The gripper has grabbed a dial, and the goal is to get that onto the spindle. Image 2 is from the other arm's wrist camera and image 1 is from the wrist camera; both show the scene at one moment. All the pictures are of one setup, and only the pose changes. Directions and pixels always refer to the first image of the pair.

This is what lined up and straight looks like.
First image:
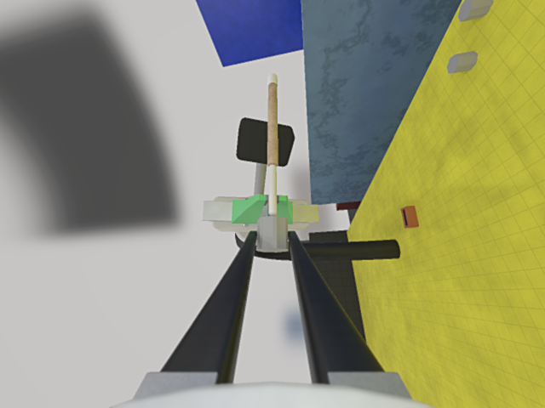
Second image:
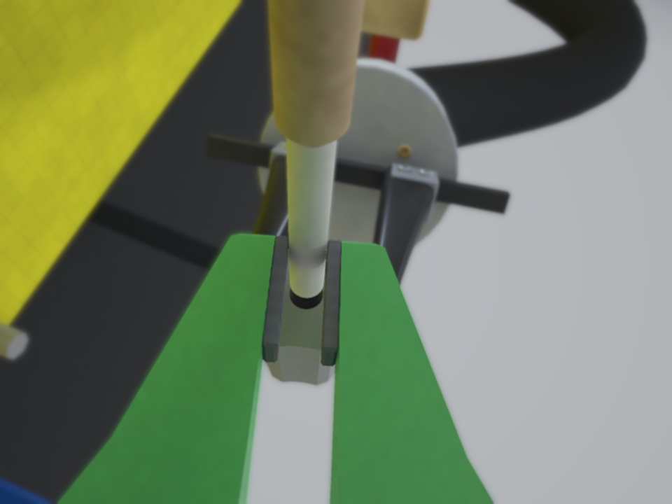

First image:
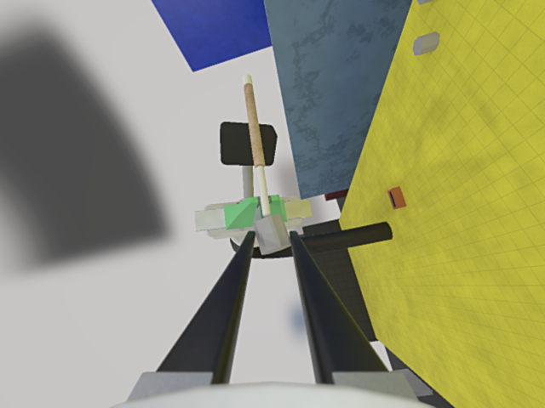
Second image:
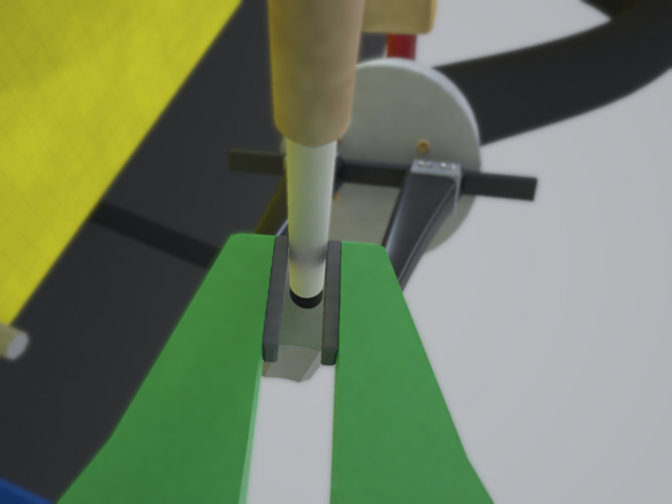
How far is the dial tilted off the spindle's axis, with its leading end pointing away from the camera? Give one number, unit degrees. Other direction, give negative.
-1
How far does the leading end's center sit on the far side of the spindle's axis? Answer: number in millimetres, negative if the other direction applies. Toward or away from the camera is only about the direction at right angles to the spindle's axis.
0
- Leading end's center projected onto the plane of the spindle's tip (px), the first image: x=267, y=216
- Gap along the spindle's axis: 3 mm

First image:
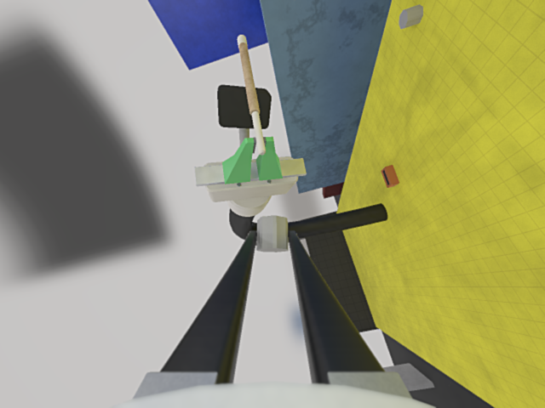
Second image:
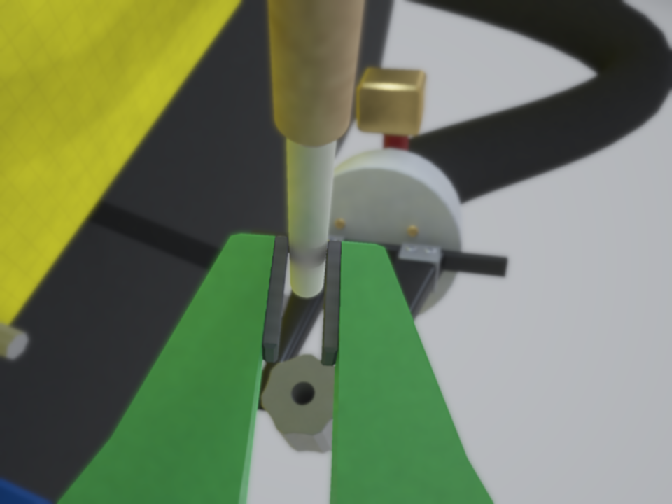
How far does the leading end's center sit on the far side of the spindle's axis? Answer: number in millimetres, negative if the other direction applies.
+4
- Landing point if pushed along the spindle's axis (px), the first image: x=261, y=156
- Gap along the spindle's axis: 53 mm
